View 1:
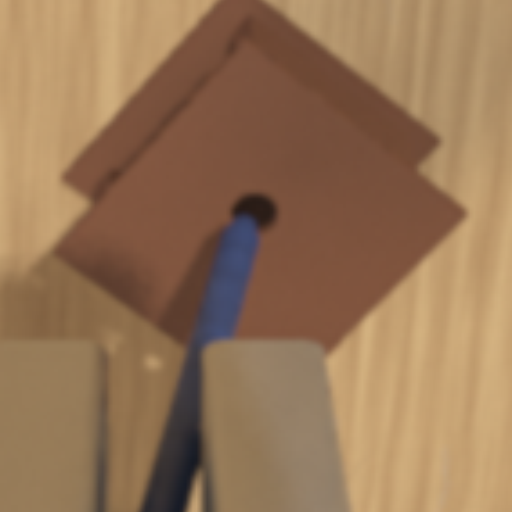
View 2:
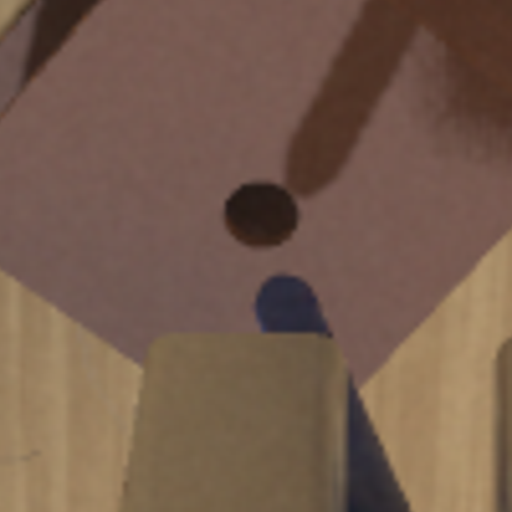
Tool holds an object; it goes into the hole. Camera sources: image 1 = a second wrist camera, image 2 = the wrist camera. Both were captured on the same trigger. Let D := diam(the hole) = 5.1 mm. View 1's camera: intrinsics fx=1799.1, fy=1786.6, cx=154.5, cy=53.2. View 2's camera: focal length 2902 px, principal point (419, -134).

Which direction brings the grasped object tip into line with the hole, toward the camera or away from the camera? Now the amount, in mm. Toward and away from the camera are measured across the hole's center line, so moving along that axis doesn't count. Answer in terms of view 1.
away, 2.1 mm
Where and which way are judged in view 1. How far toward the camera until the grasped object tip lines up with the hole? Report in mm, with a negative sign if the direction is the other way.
-2.1
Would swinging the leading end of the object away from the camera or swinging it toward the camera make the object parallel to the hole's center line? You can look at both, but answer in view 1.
away
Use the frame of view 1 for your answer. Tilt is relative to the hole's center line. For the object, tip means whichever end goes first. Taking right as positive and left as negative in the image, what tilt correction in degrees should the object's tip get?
-12.4°
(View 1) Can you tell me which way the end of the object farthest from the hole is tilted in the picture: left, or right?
Left
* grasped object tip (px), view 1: (243, 226)
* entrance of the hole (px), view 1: (254, 214)
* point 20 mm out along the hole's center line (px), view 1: (265, 306)
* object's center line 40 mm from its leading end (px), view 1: (168, 492)
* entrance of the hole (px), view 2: (261, 215)
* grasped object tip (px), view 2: (279, 291)
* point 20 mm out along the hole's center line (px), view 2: (244, 372)
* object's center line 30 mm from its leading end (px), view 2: (362, 490)
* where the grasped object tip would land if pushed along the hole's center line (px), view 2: (283, 241)
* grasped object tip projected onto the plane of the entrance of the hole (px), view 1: (240, 197)
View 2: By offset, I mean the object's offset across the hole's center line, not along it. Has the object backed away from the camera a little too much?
Yes
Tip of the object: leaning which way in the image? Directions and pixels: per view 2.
Left
